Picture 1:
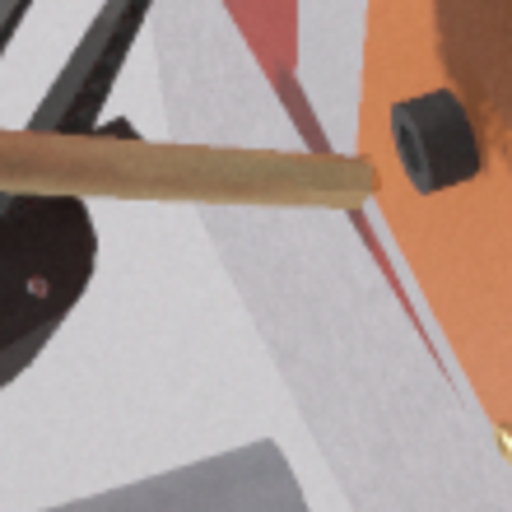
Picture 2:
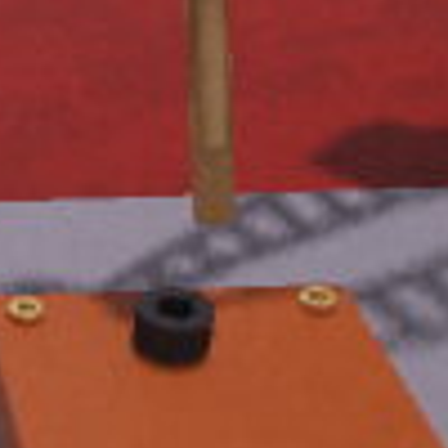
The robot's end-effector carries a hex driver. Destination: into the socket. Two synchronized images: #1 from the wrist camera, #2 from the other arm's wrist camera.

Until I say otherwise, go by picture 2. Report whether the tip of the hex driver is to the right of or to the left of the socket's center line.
right

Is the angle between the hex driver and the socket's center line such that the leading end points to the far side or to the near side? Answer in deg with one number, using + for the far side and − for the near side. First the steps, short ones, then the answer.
If it were straight, the hex driver would be seen about 61° from end-on
It's seen about 90° from end-on
Its tail end leans 90 - 61 = 29° to the far side, so its leading end points to the near side
=> -29

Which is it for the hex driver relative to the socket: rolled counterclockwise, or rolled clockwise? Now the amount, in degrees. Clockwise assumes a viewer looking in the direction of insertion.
Can't tell exactly from this view: probably between 31° clockwise and 16° counterclockwise. I'd look again from closer, or from another side.

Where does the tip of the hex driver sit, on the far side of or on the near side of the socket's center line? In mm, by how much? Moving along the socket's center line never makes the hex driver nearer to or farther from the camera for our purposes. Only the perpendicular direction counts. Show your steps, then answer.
Picture 2: leading end at (214,223), socket at (175,308)
Picture 1: leading end at (360,182), socket at (410,149)
Let g be the gap along the axis, d the offset away from picture 2's camera, and s the offset to the right in picture 2
s ≈ 3.1 mm
In picture 2 it looks 11.9 mm out along the axis: 0.85 g + 0.53 d = 11.9
In picture 1 it looks 5.8 mm out along the axis: 0.96 g - 0.27 d - 0.05 s = 5.8
Solving: g = 8.6 mm, d = 8.6 mm
=> 8.6 mm to the far side
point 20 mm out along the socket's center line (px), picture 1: (234,207)
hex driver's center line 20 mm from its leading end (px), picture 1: (192,173)
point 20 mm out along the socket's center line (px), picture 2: (198,174)
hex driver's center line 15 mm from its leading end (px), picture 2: (210,109)
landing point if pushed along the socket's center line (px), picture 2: (205,278)
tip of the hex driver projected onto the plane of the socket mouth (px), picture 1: (438,155)

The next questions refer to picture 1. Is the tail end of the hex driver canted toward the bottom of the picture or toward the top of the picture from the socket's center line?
up

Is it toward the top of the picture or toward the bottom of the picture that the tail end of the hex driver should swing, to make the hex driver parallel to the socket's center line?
down
